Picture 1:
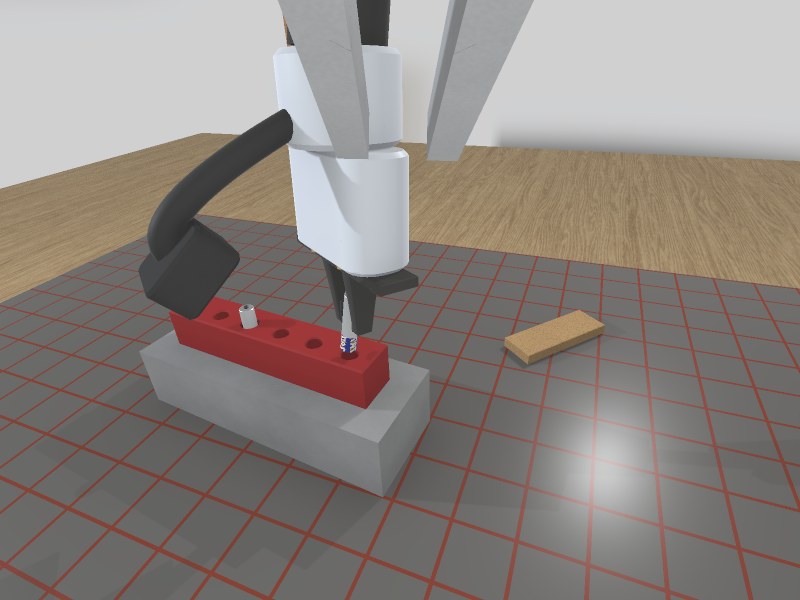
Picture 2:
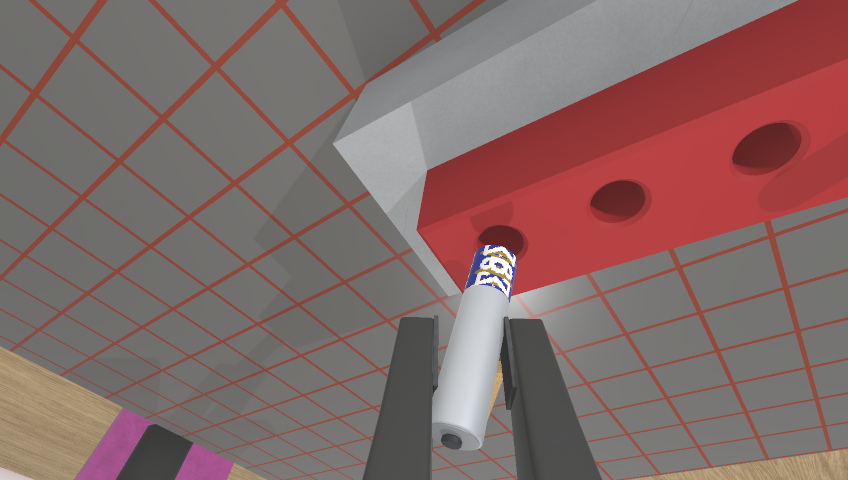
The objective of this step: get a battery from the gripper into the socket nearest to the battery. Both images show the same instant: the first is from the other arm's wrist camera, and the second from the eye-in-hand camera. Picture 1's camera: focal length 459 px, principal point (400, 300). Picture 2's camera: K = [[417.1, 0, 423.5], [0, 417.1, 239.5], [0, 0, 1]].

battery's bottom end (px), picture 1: (348, 347)
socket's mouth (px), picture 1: (349, 353)
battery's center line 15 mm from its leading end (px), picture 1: (350, 330)
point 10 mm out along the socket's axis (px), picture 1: (348, 341)
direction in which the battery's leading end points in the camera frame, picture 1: [-0.13, 0.78, 0.61]
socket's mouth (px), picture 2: (500, 246)
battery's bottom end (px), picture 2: (495, 259)
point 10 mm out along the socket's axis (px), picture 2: (502, 273)
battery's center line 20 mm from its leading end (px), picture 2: (479, 325)
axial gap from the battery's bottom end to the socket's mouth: 6.2 mm
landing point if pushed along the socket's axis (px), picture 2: (494, 242)
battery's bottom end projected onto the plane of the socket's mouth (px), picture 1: (349, 355)
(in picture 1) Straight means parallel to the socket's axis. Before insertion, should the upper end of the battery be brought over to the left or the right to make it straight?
left
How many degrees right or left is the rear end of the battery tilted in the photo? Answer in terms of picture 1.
8° right.
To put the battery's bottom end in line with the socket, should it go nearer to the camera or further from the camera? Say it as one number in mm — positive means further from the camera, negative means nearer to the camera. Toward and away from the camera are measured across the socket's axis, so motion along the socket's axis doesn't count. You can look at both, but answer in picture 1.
1.8
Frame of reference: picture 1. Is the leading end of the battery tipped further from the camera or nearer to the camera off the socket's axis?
further
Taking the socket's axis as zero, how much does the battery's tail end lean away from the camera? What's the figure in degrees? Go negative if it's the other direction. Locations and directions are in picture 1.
-9
